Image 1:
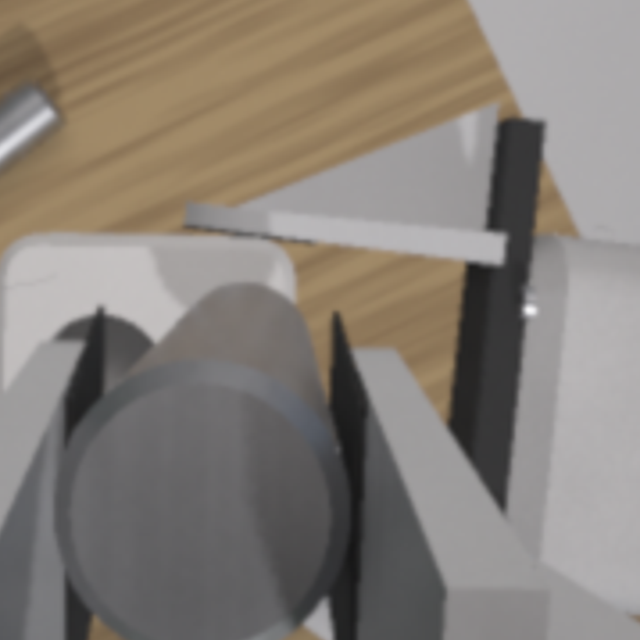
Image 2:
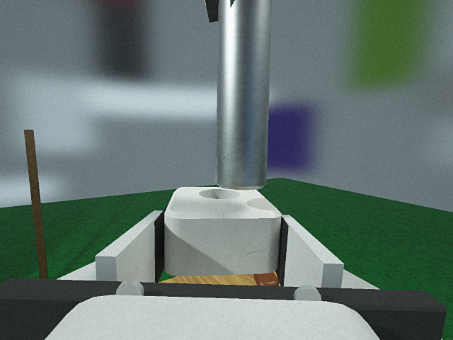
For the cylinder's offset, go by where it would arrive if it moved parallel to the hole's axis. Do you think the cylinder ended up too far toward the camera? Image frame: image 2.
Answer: Yes

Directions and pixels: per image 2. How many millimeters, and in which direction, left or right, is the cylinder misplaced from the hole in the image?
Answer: 8 mm, right

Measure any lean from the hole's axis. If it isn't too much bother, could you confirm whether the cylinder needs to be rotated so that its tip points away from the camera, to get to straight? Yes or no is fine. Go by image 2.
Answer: Yes

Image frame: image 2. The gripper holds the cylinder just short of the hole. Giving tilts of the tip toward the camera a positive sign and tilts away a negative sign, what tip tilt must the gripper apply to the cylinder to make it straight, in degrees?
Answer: -4°

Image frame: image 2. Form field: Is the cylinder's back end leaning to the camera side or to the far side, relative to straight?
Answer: The back end leans 4° to the far side.
